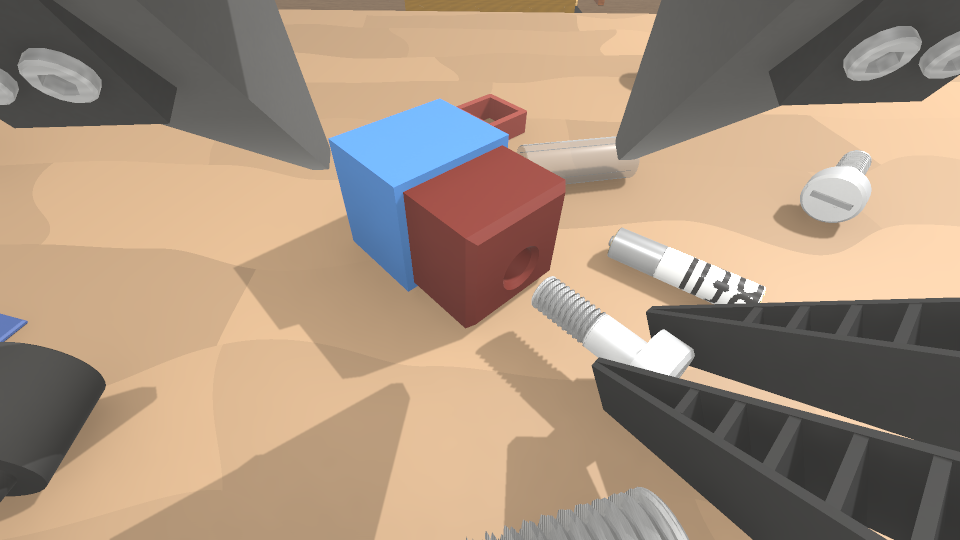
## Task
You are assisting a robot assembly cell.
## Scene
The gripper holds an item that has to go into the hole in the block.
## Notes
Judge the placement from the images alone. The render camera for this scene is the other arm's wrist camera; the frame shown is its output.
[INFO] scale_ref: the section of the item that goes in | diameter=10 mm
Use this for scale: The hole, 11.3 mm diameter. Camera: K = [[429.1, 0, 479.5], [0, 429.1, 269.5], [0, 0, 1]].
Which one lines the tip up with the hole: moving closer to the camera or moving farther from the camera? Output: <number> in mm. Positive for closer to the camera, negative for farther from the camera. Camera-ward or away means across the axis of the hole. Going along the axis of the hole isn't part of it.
-1.1
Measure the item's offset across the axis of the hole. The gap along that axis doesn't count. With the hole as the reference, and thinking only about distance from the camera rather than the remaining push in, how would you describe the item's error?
Closer to the camera than the target
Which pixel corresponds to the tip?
(543, 290)
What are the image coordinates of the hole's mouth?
(521, 268)
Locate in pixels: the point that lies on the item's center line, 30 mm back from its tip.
(642, 365)
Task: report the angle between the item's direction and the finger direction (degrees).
30°
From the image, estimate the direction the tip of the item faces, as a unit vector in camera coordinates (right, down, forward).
[-0.68, -0.54, 0.50]
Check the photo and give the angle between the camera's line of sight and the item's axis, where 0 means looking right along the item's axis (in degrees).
68°
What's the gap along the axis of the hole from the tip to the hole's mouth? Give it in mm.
9.4 mm
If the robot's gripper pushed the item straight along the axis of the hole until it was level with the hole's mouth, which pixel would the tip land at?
(517, 271)
